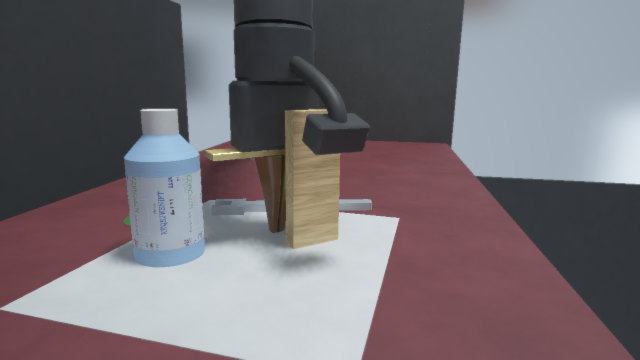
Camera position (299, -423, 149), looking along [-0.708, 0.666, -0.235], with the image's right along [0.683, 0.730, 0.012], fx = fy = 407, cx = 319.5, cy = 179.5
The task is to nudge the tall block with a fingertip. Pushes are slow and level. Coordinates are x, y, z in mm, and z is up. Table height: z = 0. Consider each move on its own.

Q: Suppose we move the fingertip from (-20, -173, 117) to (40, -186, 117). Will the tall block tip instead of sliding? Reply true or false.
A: true

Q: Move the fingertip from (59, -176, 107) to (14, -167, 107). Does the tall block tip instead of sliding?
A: Yes.
